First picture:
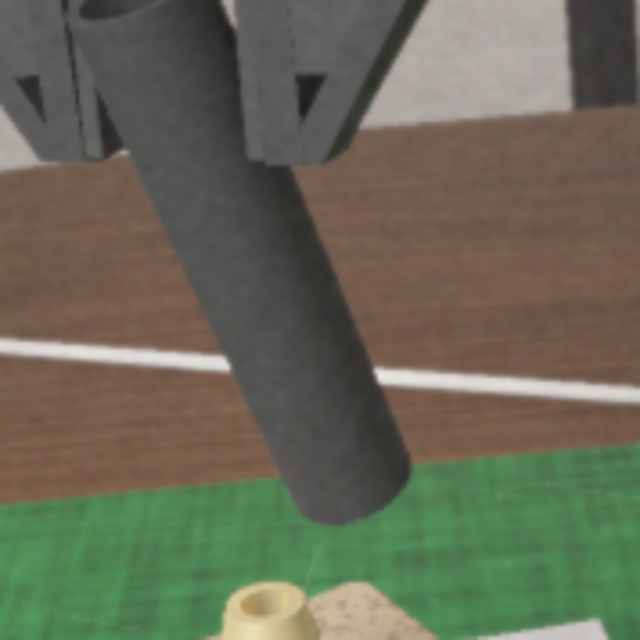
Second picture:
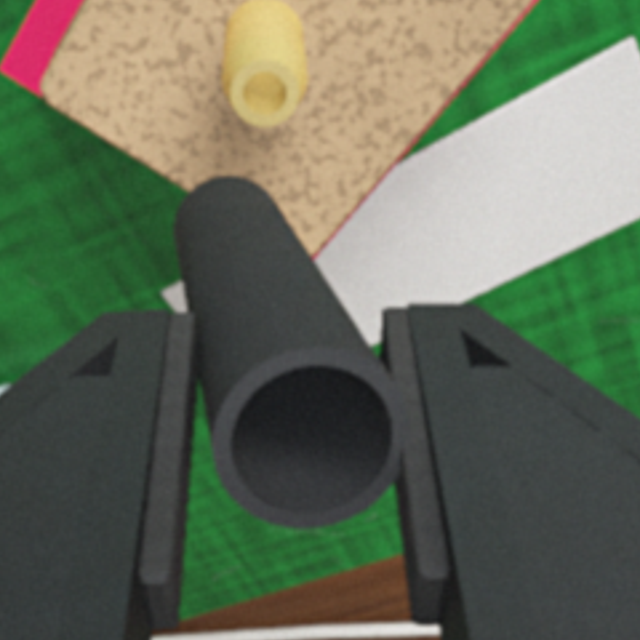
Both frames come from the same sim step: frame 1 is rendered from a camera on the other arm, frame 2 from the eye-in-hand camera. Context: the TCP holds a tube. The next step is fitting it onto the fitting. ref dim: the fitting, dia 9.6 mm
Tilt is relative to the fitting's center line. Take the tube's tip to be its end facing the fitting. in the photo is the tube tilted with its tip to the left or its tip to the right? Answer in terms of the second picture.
left

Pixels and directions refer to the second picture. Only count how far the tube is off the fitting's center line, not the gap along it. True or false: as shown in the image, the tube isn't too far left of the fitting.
False

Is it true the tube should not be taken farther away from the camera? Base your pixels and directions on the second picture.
Yes

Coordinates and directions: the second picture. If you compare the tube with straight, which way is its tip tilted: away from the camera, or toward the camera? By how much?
Away from the camera, 16 degrees

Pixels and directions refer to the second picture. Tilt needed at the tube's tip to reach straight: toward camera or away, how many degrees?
Toward, 16°

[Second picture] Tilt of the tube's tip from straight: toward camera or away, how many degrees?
Away, 16°
